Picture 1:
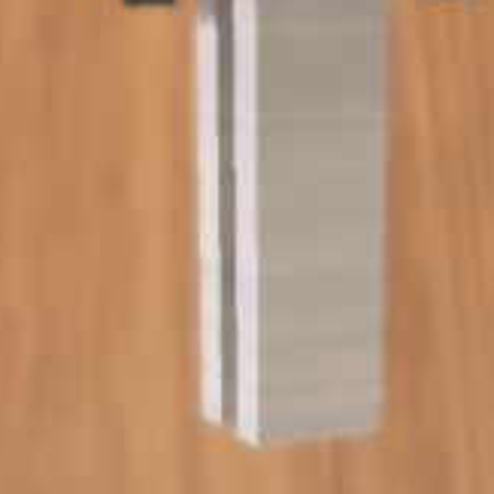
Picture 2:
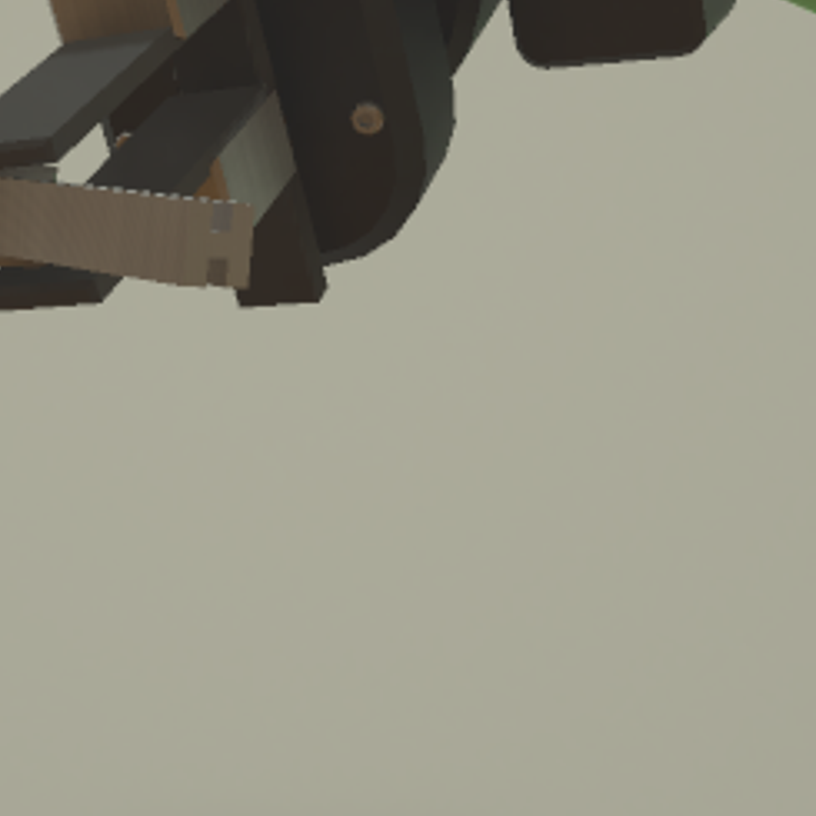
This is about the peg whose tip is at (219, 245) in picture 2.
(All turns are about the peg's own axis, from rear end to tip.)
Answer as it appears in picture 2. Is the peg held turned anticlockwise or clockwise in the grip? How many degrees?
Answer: Clockwise, 28°

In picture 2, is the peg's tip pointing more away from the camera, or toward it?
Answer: Toward
